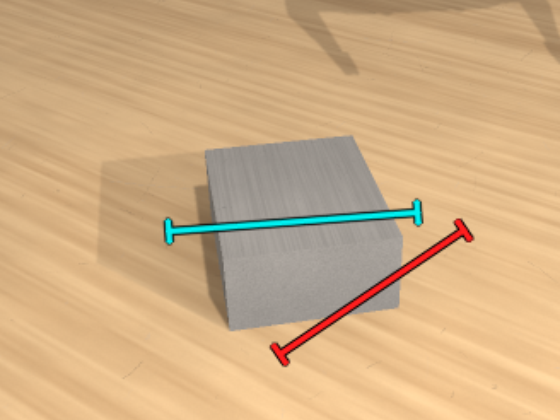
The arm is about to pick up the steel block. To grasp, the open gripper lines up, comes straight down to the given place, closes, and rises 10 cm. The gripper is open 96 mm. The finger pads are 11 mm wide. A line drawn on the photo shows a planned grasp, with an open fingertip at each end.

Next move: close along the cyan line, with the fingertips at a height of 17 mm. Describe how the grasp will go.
It's held firmly, and lifts cleanly.
